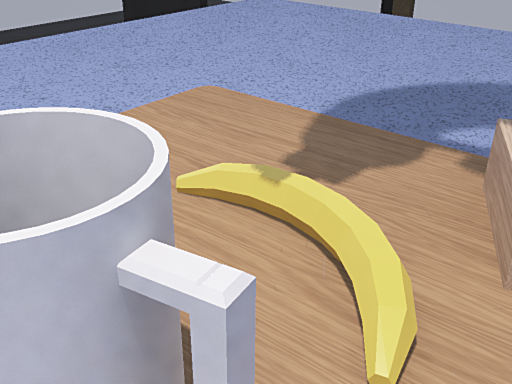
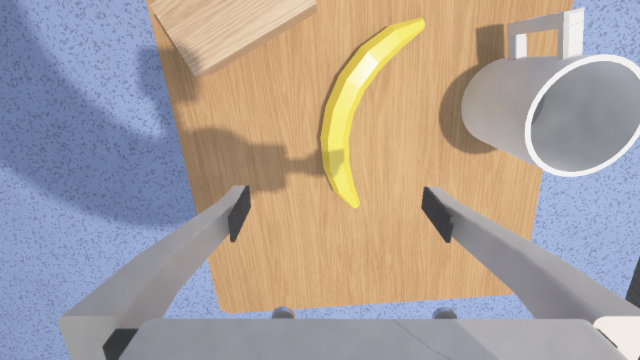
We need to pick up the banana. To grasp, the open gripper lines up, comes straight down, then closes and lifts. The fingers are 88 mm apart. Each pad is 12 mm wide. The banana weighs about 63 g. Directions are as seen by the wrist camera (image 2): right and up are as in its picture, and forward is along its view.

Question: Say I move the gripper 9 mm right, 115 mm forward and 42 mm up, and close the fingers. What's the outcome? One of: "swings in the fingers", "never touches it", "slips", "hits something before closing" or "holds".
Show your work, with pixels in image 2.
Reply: Open fingertips: (289, 141) and (389, 142)
Their height above the table: 26 mm
Way in: clear.
Between the pads: nothing. They close 3 mm short of it.
Answer: never touches it
